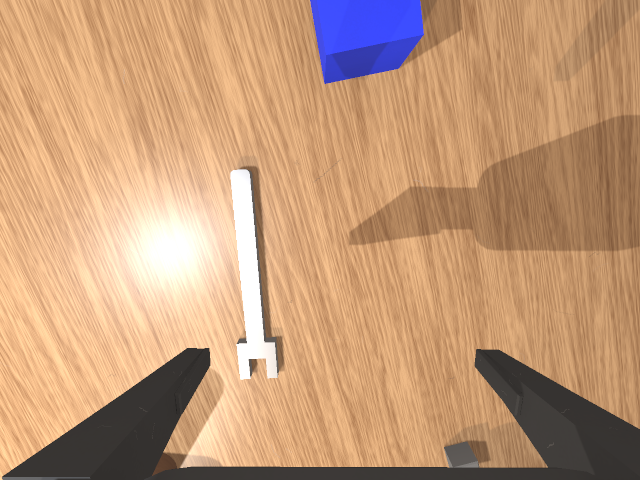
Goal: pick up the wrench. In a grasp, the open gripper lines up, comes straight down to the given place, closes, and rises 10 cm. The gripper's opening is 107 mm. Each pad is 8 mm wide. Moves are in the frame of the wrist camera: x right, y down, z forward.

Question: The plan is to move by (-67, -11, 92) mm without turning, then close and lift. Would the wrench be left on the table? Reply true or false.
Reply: true

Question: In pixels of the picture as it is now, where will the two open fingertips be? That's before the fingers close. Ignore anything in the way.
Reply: (162, 291) and (314, 291)

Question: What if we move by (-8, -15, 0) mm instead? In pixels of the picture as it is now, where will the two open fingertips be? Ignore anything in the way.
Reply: (190, 319) and (454, 320)

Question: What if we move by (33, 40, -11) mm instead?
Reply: (288, 475) and (578, 476)

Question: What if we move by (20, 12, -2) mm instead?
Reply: (258, 387) and (526, 389)

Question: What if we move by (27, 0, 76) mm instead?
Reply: (294, 311) and (457, 312)

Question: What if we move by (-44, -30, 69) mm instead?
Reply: (180, 267) and (350, 268)

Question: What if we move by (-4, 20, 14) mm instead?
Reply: (213, 389) and (450, 390)

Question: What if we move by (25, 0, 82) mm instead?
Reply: (291, 309) and (450, 310)

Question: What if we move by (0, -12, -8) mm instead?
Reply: (202, 332) and (485, 333)
